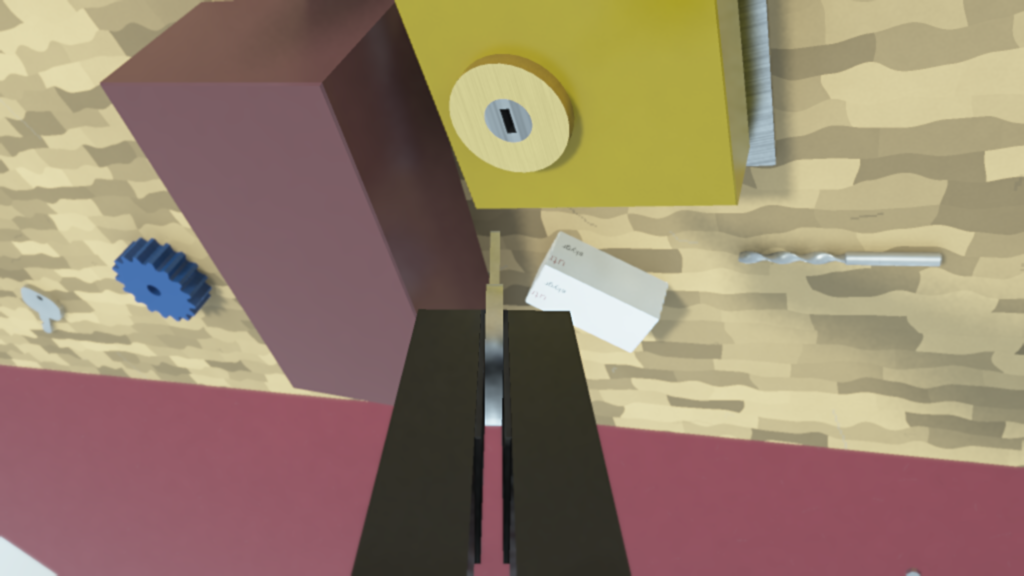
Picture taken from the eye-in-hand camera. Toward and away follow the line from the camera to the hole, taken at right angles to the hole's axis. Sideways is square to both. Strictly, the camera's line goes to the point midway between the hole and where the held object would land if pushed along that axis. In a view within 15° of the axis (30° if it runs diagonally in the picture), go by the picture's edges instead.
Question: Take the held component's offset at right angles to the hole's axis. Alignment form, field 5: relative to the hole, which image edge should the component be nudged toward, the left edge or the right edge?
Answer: Left edge
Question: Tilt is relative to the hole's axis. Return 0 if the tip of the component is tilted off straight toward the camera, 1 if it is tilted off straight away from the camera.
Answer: 1
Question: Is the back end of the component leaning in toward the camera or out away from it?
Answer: toward
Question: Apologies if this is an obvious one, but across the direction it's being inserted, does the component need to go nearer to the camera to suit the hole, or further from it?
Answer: nearer
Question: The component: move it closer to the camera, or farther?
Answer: Closer
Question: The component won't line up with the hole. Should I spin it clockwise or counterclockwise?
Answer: Spin it 18° counterclockwise.
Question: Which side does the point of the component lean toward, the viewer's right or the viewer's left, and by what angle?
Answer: The viewer's left, 16°
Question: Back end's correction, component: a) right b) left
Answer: b
